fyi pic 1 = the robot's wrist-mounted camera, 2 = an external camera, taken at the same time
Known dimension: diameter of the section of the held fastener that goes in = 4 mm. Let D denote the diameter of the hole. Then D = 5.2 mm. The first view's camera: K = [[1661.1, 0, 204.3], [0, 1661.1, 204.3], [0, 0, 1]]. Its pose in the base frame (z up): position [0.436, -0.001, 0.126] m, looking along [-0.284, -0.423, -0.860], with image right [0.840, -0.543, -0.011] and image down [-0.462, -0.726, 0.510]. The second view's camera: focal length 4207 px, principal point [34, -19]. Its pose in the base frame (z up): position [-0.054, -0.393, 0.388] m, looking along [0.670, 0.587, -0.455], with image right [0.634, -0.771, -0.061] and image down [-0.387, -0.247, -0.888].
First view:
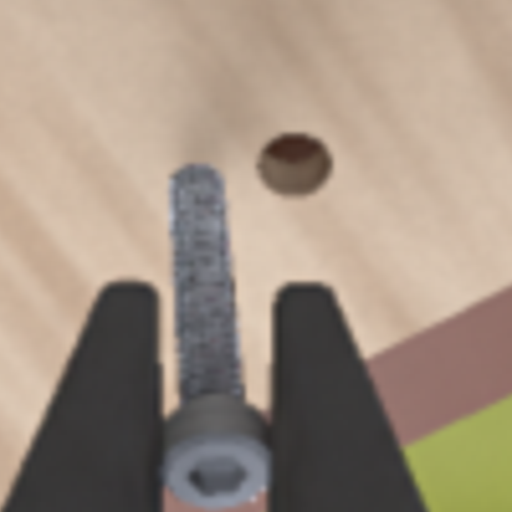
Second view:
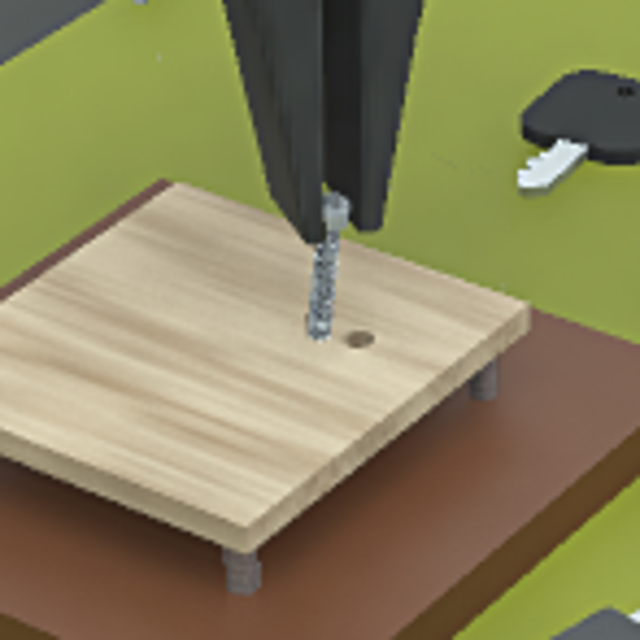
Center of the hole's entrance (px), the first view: [294, 165]
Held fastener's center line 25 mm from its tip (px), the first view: [216, 460]
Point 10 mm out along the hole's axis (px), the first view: [300, 242]
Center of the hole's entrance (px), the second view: [358, 339]
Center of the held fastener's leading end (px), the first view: [196, 184]
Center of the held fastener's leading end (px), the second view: [318, 334]
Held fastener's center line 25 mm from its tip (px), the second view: [330, 209]
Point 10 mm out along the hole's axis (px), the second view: [356, 286]
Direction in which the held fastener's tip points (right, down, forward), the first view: [-0.05, -0.63, 0.78]
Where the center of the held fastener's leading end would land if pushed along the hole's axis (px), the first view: [196, 165]
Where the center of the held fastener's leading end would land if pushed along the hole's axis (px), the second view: [318, 348]
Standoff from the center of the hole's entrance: 2.6 mm

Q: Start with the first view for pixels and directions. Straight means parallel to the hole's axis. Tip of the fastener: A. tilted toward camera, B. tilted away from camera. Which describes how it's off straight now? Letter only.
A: A

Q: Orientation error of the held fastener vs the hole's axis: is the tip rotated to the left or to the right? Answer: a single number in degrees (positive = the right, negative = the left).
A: -3

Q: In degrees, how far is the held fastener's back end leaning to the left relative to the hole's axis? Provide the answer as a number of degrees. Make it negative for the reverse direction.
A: -3

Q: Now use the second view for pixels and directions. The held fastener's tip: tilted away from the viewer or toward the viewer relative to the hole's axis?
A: Away

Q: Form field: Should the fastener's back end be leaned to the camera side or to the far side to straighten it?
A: The back end should be leaned 6° to the far side.

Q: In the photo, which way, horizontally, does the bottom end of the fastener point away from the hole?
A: Left

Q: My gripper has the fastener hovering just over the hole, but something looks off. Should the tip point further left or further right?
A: Further right.
